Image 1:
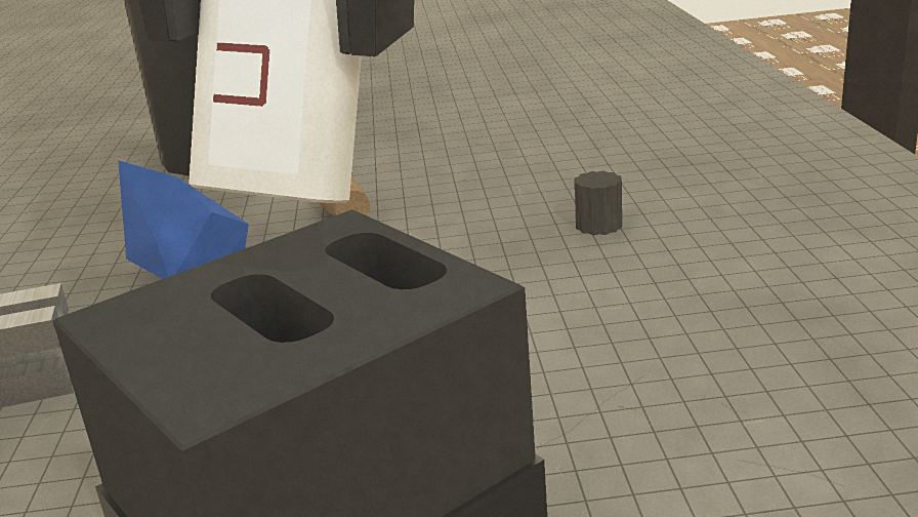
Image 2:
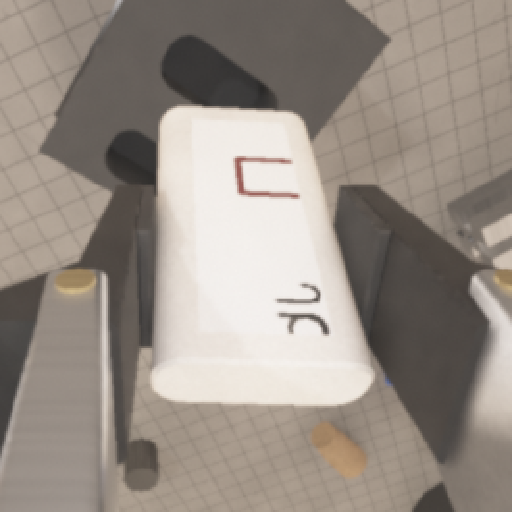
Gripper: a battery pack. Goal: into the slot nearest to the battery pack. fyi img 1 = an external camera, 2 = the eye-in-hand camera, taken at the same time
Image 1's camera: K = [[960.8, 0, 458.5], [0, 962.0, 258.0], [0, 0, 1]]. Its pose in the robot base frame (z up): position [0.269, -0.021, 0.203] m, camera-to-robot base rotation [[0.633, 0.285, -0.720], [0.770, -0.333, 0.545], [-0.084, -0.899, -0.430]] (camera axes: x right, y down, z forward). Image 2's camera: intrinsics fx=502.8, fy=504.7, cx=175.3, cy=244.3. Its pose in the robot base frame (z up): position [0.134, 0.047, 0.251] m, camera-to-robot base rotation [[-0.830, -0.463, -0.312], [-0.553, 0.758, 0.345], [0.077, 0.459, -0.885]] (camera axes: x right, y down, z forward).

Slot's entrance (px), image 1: [270, 305]
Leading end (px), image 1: [268, 194]
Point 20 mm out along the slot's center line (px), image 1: [253, 219]
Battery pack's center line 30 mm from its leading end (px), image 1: [279, 46]
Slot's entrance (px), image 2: [220, 88]
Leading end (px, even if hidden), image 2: [231, 133]
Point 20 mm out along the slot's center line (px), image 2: [233, 104]
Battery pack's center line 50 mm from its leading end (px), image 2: [252, 308]
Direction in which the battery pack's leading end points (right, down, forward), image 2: [0.00, -0.75, 0.66]
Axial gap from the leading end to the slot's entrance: 22.9 mm
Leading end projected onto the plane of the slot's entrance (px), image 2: [217, 111]
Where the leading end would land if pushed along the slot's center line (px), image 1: [286, 292]

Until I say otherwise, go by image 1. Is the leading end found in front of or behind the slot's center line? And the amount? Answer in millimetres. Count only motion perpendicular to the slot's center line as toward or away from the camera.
Behind, 4.9 mm

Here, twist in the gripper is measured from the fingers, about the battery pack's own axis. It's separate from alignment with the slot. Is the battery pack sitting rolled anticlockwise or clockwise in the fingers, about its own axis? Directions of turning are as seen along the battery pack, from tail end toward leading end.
Clockwise

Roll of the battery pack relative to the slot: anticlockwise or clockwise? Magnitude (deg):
Anticlockwise, 31.0°

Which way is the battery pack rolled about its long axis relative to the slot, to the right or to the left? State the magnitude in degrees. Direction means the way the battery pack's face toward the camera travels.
Right, 31.0°

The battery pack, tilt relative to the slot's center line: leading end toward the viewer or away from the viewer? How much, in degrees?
Toward, 16.3°

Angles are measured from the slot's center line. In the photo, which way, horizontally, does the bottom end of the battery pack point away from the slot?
Left

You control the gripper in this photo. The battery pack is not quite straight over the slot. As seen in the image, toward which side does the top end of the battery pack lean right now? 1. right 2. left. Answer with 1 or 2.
1

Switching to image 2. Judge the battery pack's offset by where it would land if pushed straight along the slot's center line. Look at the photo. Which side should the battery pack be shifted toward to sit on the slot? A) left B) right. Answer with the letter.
B

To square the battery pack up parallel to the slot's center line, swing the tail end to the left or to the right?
Right

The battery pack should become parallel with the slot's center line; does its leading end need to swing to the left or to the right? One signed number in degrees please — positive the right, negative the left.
-4.1
